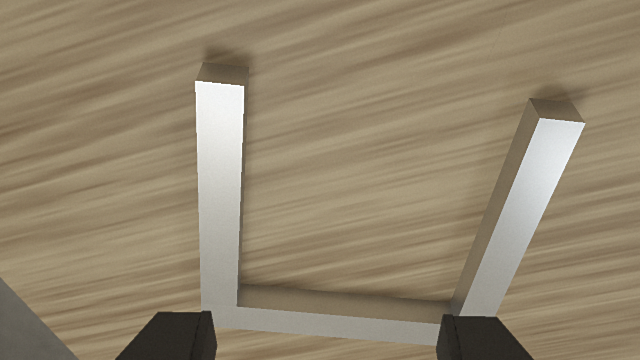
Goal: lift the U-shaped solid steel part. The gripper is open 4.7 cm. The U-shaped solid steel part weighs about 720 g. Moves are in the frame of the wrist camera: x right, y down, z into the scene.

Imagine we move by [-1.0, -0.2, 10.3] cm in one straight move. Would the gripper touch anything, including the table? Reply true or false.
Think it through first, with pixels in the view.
Path of the gripper's tip: [326, 329] to [296, 255]
Height above the table: 11.5 cm to 3.3 cm
Nothing is in the way.
Answer: false

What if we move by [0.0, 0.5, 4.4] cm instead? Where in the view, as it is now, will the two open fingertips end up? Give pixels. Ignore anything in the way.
[243, 305] and [406, 307]

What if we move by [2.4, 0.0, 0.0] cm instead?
[326, 327] and [550, 330]

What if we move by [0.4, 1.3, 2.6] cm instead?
[251, 350] and [434, 353]

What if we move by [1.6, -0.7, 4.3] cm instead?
[299, 263] and [464, 265]
